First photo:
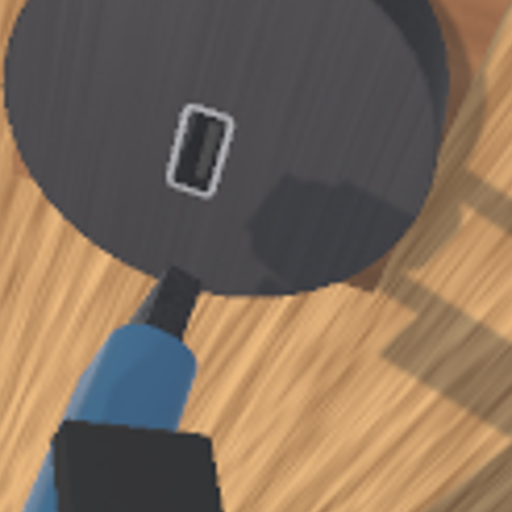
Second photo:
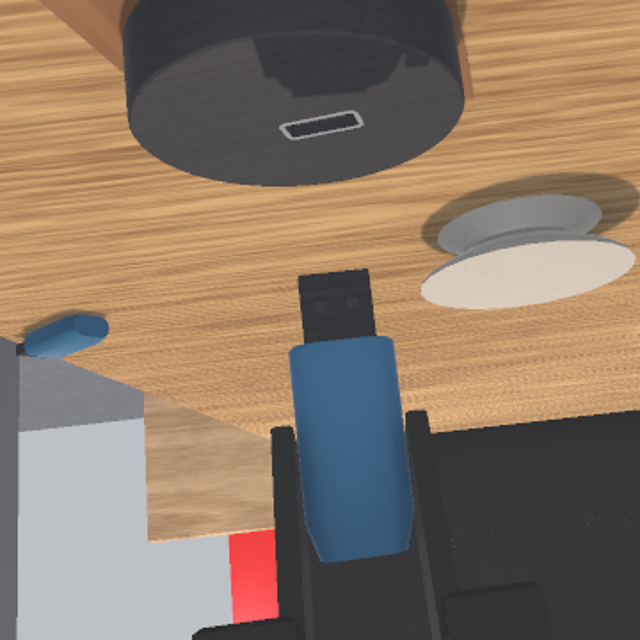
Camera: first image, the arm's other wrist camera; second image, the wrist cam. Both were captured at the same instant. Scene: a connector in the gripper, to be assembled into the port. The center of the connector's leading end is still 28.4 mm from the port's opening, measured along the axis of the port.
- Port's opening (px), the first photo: (199, 152)
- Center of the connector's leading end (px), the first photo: (165, 301)
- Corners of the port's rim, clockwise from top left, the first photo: (190, 108), (228, 121), (207, 193), (171, 181)
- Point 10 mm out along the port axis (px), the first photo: (180, 197)
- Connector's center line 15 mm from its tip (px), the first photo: (129, 393)
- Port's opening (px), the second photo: (321, 125)
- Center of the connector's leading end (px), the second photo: (333, 274)
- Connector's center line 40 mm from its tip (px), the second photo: (359, 513)
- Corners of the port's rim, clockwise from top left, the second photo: (283, 126), (352, 112), (359, 124), (293, 137)
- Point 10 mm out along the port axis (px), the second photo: (327, 178)
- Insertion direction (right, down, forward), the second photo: [-0.12, -0.98, 0.15]
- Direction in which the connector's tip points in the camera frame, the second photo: [-0.12, -0.98, 0.15]
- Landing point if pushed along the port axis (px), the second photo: (316, 118)
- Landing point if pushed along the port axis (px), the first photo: (221, 158)

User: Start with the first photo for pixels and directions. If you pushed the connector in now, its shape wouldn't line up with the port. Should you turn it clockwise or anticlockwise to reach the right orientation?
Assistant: Turn it anticlockwise.

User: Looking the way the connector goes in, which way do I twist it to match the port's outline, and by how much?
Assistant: Counterclockwise, 14°

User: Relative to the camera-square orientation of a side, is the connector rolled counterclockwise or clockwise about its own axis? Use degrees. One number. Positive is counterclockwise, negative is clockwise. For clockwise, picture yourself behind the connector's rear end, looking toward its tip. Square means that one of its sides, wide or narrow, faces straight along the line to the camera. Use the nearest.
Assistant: -11

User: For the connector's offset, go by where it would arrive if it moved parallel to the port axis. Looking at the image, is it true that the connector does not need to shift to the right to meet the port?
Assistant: Yes

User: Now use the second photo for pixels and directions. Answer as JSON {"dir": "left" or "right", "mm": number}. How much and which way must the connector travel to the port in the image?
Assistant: {"dir": "right", "mm": 1}

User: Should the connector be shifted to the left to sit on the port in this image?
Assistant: No

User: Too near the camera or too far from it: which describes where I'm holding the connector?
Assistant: Too near the camera.

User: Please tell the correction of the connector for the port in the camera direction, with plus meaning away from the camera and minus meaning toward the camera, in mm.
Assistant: +3 mm
